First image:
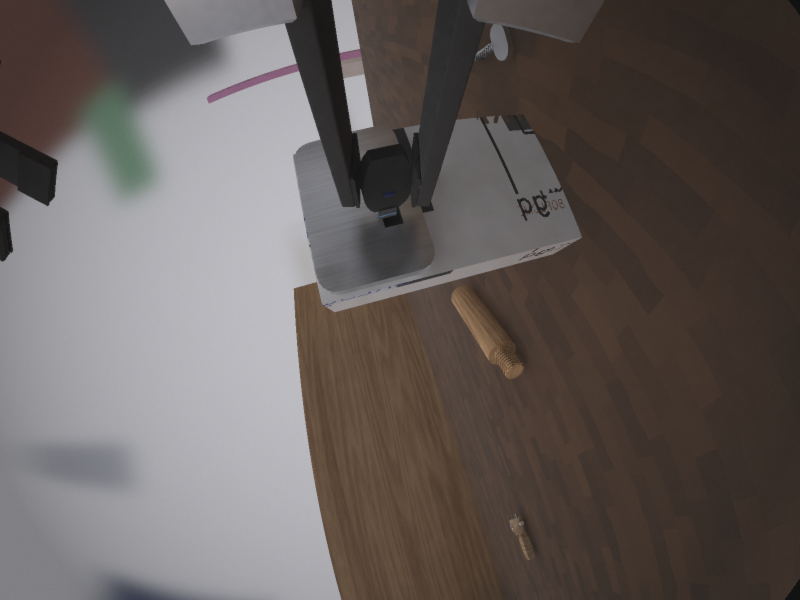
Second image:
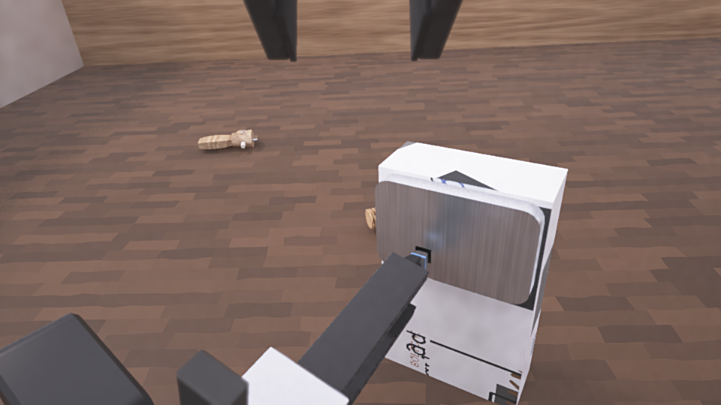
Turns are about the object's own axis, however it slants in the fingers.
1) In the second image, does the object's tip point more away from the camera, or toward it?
away

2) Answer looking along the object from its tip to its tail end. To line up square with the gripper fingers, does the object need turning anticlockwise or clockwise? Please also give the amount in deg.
14 deg anticlockwise

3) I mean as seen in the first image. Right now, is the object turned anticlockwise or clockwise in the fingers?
anticlockwise

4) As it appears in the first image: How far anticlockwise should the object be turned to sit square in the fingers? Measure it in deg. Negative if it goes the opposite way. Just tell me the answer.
-14
